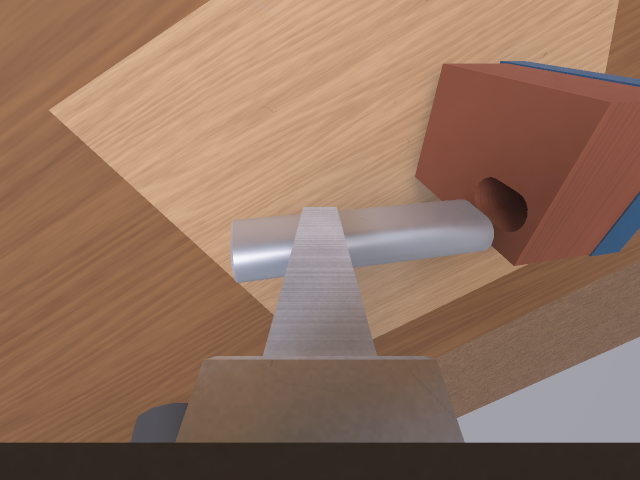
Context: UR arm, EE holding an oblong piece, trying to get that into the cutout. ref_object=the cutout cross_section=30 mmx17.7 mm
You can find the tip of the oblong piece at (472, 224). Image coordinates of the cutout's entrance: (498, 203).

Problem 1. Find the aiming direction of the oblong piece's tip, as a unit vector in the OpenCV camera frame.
[0.98, -0.11, 0.19]
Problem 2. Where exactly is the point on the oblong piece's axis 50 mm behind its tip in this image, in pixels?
(370, 235)
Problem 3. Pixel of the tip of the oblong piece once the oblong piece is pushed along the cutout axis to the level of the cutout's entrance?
(483, 223)
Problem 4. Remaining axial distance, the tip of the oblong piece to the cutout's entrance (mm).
5.9 mm
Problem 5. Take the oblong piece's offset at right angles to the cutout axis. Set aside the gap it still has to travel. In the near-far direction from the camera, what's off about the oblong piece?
It's too far from the camera.
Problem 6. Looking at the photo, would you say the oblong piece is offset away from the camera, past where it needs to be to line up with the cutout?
Yes
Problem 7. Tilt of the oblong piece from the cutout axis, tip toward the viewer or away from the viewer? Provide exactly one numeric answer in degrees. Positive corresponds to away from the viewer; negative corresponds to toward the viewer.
0
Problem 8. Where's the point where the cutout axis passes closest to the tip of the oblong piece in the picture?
(486, 205)
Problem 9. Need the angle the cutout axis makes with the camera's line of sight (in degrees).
47°
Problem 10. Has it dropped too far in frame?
Yes
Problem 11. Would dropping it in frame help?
No
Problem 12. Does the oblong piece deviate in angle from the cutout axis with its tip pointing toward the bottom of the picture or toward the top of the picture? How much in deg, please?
0°
